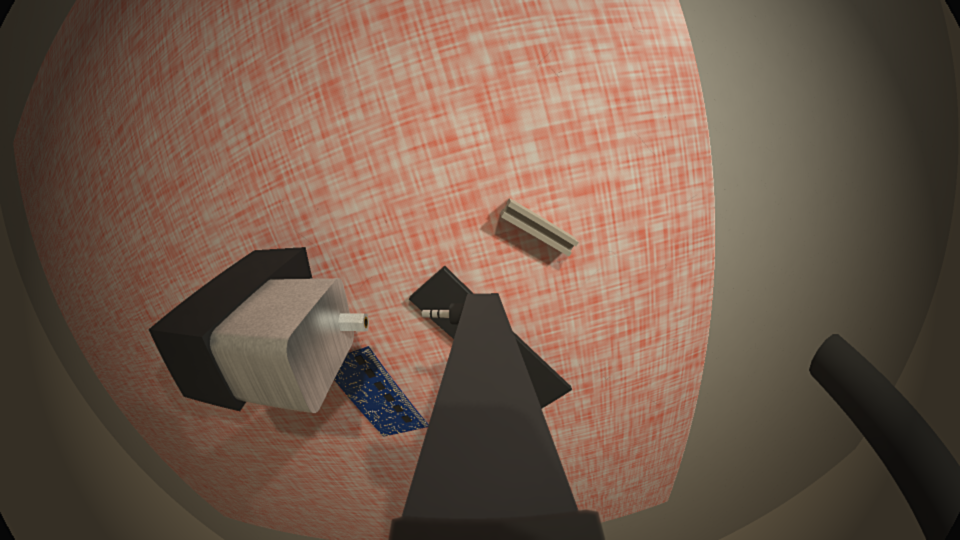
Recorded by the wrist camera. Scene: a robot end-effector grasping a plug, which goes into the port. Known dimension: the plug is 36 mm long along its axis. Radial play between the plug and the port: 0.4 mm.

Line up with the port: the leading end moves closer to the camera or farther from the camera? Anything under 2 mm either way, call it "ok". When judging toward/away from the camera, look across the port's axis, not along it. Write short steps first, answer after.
Leading end at (422, 313), port at (365, 322)
Gap along the axis ≈ 32.1 mm
Pushed straight in, it lands at (356, 313)
Its miss has a component of 9.2 px closer to the camera
Scale that way ≈ 0.71 px/mm
Offset = 9.2 / 0.71 = 13.0 mm
Answer: Farther
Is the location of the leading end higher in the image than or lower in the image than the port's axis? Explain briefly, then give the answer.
Leading end at (422, 313), port at (365, 322)
Gap along the axis ≈ 32.1 mm
Pushed straight in, it lands at (356, 313)
Its miss has a component of 8.6 px up in the image
Scale that way ≈ 2.03 px/mm
Offset = 8.6 / 2.03 = 4.2 mm
Answer: Higher
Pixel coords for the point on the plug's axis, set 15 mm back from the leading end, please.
(454, 313)
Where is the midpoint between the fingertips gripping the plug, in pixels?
(483, 308)
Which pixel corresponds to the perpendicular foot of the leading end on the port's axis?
(427, 322)
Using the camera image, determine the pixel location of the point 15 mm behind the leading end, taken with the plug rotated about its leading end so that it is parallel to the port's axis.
(455, 313)
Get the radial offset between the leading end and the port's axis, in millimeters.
13.6 mm
